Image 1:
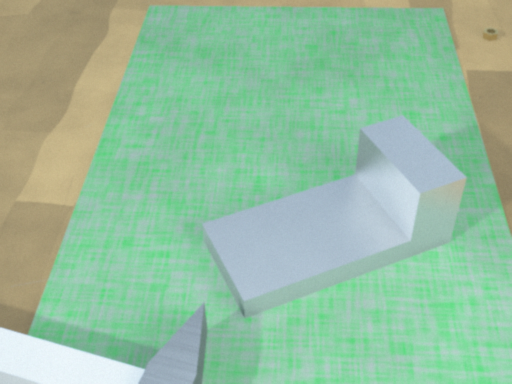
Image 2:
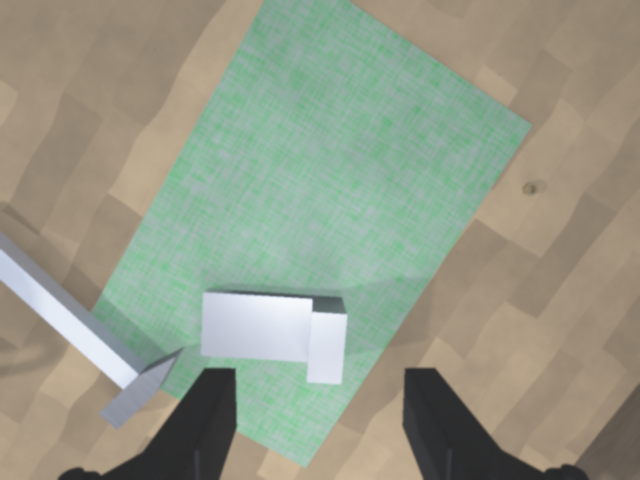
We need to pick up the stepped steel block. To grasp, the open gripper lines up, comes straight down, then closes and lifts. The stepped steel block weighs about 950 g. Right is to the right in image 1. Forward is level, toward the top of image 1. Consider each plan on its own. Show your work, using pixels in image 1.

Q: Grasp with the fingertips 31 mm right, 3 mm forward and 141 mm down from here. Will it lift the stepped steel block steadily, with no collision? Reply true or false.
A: Open fingertips: [361, 145] and [449, 113]
Their height above the table: 31 mm
Way in: a finger hits the stepped steel block at [364, 126].
Answer: false

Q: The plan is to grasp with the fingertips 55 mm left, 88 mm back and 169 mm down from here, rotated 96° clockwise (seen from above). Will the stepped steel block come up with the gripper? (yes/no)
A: Open fingertips: [226, 255] and [270, 346]
Their height above the table: 3 mm
Way in: a finger hits the stepped steel block at [245, 235].
Answer: no
